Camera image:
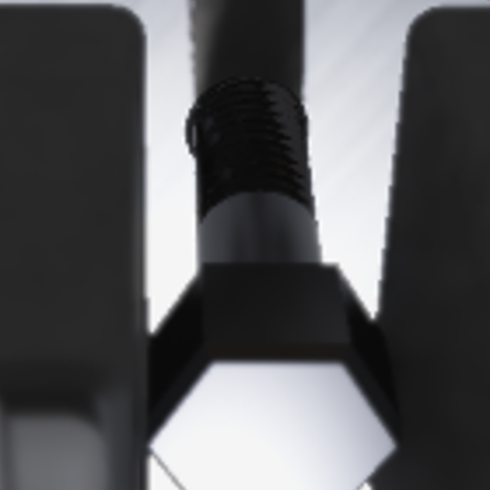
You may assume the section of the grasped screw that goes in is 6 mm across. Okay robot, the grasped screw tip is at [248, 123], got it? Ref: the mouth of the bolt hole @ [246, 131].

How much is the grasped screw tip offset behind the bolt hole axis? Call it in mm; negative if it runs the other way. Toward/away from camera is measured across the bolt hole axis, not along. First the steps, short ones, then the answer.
Tip at [248, 123], bolt hole at [246, 131]
Gap along the axis ≈ 0.1 mm
Pushed straight in, it lands at [248, 121]
Its miss has a component of 9.3 px toward the viewer
Scale that way ≈ 16.06 px/mm
Offset = 9.3 / 16.06 = 0.6 mm
Answer: -0.6

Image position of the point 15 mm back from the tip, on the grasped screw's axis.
[262, 299]

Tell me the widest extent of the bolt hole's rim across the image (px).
125 px

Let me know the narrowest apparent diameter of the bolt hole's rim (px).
106 px

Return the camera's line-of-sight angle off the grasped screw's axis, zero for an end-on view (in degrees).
31°

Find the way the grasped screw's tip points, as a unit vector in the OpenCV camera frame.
[0.00, -0.57, 0.82]

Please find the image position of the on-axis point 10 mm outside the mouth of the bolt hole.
[255, 241]
